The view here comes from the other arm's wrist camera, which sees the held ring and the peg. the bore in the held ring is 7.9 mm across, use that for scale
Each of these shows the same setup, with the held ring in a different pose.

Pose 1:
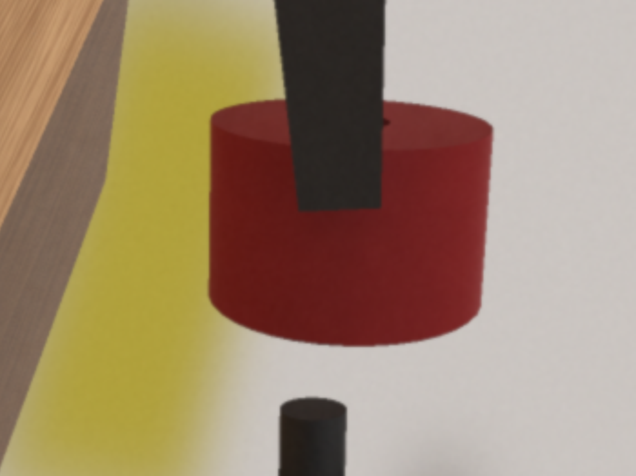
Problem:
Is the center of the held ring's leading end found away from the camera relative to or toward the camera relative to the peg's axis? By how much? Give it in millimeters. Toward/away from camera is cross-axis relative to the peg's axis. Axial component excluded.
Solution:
away, 3.3 mm
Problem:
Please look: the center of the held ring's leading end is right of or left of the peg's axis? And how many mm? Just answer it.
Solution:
right, 3.0 mm
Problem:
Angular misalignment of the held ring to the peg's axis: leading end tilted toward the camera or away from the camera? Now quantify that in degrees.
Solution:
away, 6°
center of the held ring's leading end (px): (344, 296)
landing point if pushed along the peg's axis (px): (342, 398)

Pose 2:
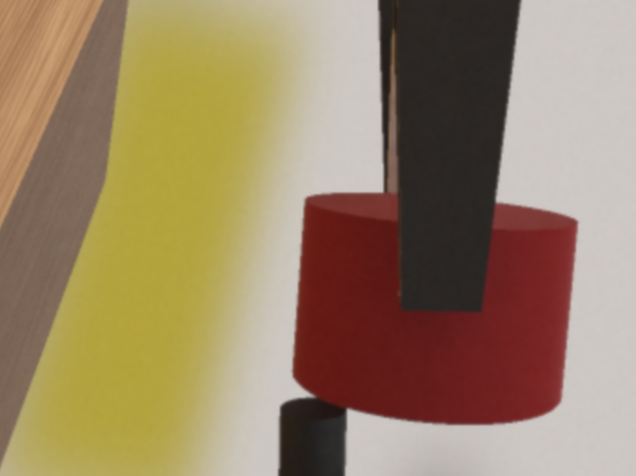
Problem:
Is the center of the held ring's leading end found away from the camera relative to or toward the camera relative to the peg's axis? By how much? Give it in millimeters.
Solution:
away, 3.8 mm
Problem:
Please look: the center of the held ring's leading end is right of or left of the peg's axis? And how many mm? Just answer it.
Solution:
right, 11.6 mm
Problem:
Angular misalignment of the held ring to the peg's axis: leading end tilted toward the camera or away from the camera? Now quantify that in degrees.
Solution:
toward, 3°
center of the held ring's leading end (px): (425, 383)
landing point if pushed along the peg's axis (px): (425, 400)

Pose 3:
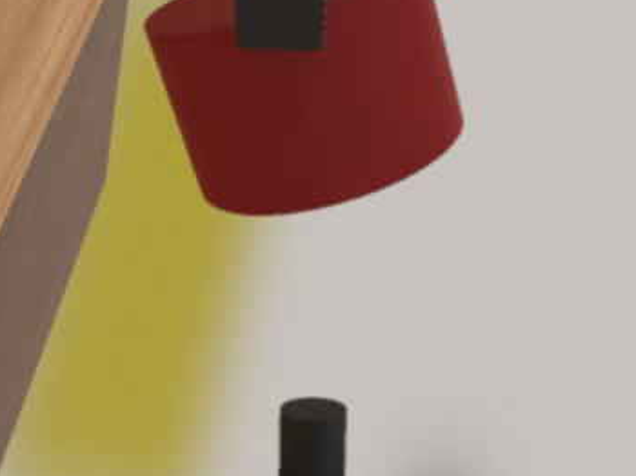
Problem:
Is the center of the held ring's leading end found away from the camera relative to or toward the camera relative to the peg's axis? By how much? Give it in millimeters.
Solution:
away, 5.5 mm
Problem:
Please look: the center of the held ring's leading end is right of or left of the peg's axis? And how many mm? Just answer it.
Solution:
right, 1.3 mm
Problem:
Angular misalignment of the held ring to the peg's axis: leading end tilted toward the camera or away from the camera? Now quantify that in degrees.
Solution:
away, 14°
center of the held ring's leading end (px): (331, 153)
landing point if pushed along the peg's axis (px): (326, 391)

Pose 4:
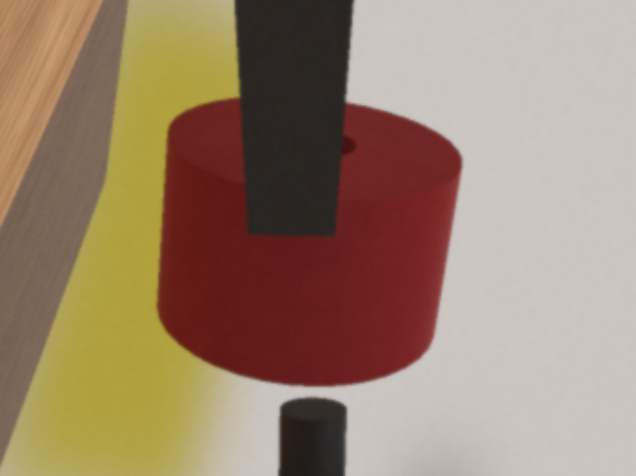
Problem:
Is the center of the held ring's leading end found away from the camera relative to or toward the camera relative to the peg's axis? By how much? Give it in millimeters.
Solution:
away, 0.6 mm
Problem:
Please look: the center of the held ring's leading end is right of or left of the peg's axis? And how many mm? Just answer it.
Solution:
left, 1.9 mm
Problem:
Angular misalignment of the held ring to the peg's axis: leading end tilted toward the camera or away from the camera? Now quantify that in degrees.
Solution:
away, 14°
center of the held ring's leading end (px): (296, 312)
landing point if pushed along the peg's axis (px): (295, 406)

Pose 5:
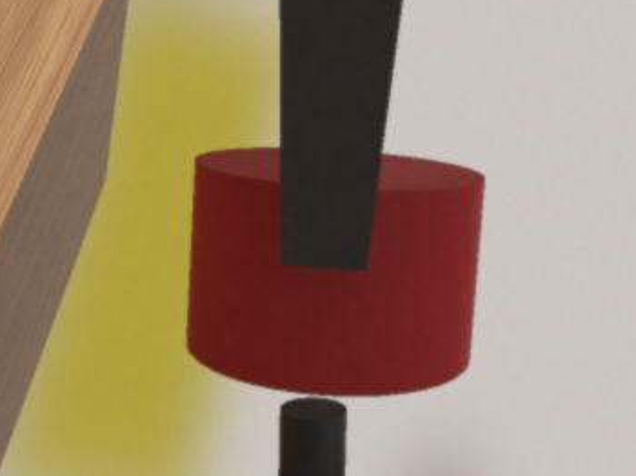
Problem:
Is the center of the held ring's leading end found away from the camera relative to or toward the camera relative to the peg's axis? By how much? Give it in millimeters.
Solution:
toward, 1.9 mm
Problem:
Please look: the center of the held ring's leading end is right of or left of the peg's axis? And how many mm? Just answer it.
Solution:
right, 1.4 mm
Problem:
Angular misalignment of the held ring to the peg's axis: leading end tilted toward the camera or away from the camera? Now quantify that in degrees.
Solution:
0°
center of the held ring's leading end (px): (328, 349)
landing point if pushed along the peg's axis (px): (326, 414)

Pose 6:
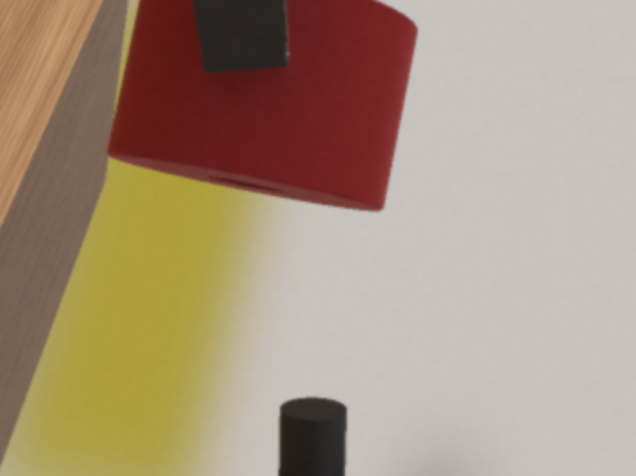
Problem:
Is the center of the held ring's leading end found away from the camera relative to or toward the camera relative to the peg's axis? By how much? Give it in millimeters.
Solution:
away, 1.8 mm
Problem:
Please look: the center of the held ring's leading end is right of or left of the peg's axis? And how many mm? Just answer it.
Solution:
left, 7.2 mm
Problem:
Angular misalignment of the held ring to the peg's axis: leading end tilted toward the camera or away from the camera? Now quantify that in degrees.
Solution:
toward, 12°
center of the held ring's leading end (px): (246, 184)
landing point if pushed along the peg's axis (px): (243, 402)

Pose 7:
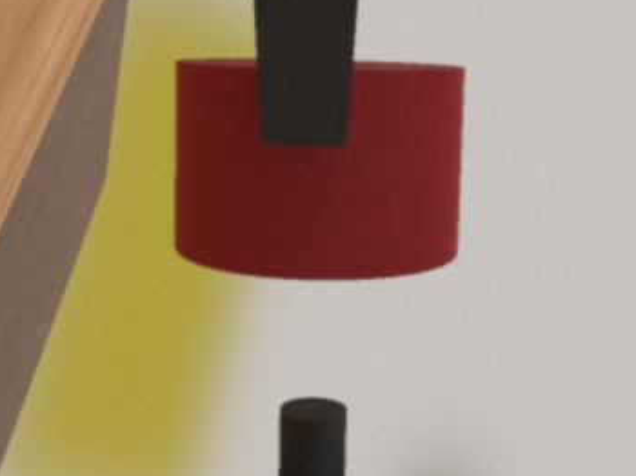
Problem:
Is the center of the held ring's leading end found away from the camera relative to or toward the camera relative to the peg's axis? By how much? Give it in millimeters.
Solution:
0.0 mm
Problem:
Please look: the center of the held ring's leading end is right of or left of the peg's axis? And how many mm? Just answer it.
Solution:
0.0 mm
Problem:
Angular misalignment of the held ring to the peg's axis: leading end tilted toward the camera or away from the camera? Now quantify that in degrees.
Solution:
0°
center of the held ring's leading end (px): (316, 249)
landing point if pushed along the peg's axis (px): (313, 408)

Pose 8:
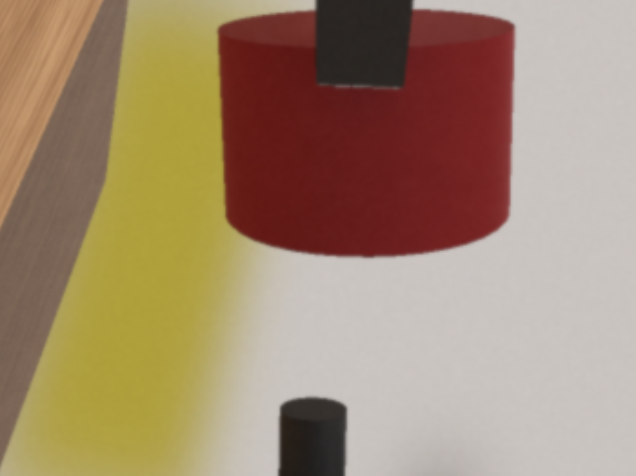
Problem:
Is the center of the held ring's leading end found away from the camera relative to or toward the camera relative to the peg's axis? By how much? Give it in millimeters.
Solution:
away, 0.1 mm
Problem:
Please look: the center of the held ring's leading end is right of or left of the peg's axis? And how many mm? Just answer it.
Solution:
right, 5.0 mm
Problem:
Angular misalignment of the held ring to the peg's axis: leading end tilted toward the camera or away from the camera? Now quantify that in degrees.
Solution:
away, 8°
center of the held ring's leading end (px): (367, 211)
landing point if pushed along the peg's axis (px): (361, 409)
